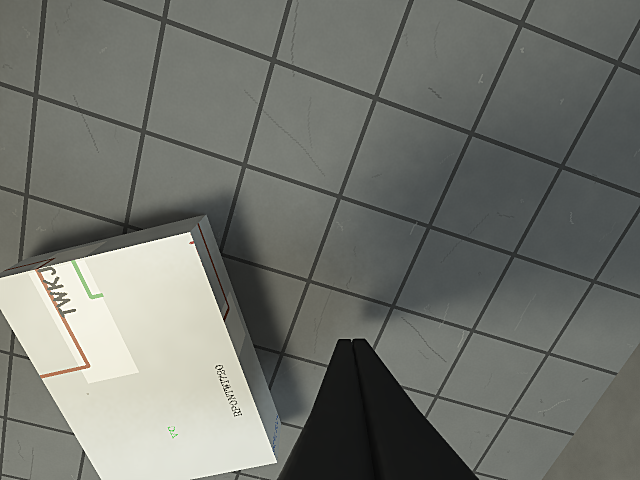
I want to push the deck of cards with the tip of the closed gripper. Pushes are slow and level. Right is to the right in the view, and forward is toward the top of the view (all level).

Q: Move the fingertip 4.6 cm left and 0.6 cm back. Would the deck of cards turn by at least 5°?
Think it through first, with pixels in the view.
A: The push goes from (351, 347) to (204, 365).
In the view, it goes mostly left.
The center of mass is at (155, 363). Projected to the push's height, it's at (150, 371).
The push's line passes through the center of mass.
Pushing left, through the center of mass, slides it with almost no turn.
Answer: No.
